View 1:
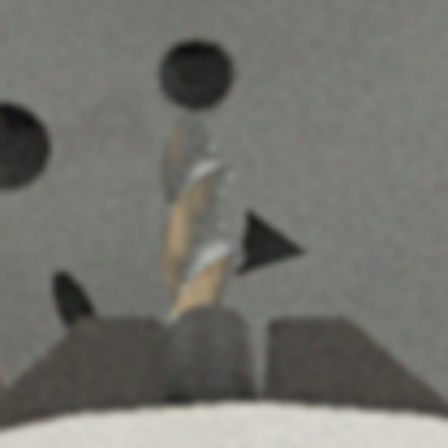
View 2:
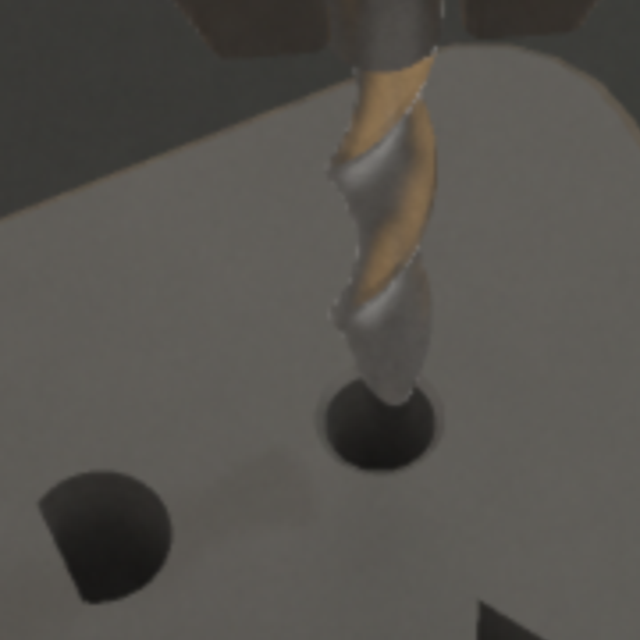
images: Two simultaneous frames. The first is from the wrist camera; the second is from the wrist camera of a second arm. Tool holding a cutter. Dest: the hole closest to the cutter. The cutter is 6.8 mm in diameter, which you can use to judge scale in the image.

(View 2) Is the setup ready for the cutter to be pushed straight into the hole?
No. Shift the cutter 2.3 mm away from the camera. Then push it straight in.
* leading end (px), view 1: (196, 142)
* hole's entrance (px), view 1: (196, 77)
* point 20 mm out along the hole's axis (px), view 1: (197, 154)
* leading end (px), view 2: (379, 363)
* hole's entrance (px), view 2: (379, 418)
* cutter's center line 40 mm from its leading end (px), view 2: (382, 6)
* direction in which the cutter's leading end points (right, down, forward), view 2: [0.05, 0.54, 0.84]
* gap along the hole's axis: 11.5 mm
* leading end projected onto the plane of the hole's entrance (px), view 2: (382, 447)
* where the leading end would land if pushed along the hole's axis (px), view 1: (196, 99)
